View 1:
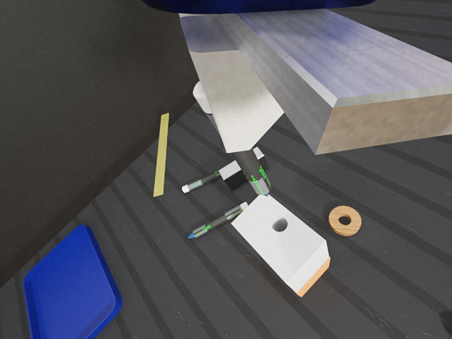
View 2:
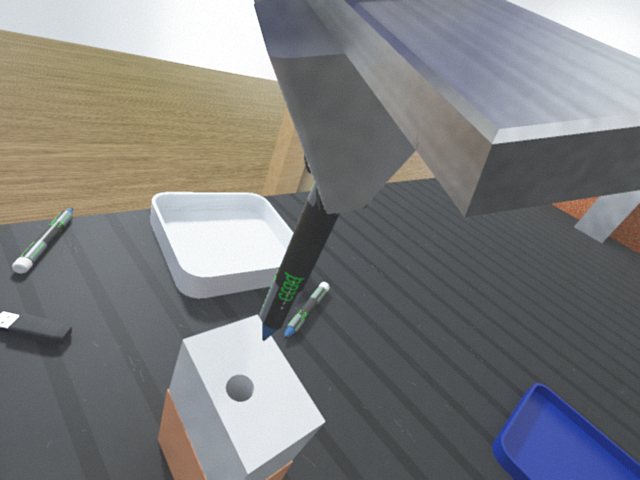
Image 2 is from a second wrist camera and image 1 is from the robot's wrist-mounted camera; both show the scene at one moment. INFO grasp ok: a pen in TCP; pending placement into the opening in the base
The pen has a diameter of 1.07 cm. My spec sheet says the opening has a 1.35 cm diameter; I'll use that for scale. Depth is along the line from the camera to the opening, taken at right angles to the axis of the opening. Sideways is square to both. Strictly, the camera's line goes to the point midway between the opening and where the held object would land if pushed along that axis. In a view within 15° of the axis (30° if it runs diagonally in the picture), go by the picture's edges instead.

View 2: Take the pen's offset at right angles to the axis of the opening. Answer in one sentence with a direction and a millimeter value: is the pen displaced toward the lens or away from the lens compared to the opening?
It is displaced 4 mm toward the lens.
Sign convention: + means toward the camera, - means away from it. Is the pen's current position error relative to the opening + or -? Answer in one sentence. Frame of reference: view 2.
The error is +.
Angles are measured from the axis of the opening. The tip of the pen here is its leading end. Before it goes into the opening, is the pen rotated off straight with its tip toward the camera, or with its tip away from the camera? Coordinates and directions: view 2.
It's rotated with its tip toward the camera.
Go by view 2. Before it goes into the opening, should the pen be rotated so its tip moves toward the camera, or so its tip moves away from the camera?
It should be rotated so its tip moves away from the camera.
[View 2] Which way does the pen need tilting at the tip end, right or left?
Left
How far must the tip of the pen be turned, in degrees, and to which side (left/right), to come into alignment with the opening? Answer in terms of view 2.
2 degrees, left
